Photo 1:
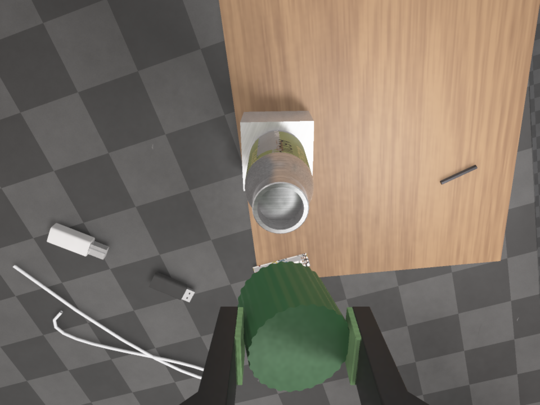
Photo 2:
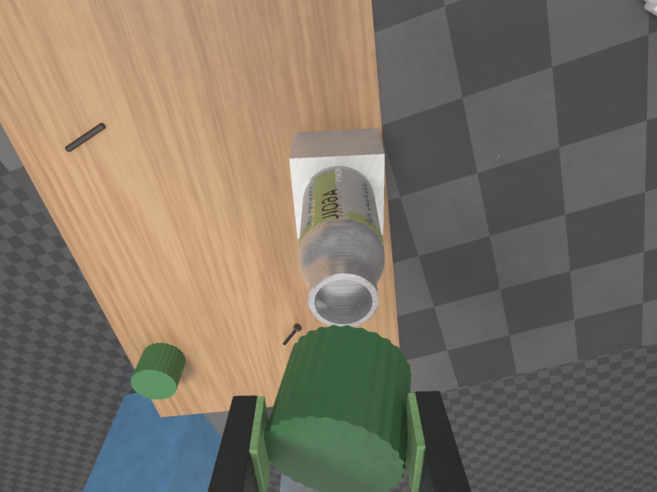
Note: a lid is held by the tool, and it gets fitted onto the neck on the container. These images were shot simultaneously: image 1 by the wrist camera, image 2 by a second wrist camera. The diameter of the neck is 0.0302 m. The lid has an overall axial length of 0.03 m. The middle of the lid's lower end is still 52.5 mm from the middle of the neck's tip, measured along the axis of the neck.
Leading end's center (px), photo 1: (281,300)
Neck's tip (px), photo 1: (280,209)
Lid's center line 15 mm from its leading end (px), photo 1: (290,323)
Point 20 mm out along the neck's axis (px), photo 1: (281,226)
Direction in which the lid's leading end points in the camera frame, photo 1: [-0.20, -0.34, 0.92]
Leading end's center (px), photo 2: (349,367)
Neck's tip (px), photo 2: (343,302)
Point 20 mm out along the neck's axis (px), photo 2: (344,336)
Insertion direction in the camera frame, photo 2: [0.00, -0.55, 0.83]
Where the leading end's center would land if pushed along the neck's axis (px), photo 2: (344,267)
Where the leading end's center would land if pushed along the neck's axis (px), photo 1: (279,239)
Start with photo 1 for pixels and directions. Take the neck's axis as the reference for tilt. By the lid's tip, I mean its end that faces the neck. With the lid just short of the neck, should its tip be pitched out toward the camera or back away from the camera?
Out toward the camera
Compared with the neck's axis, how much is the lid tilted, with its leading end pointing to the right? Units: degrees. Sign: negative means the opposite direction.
-11.5
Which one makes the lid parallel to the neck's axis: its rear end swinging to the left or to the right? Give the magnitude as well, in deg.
Left, 11.5°
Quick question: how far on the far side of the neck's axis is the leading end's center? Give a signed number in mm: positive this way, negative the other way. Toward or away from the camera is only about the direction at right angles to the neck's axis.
19
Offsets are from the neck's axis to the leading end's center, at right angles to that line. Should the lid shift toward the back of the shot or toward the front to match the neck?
Toward the front
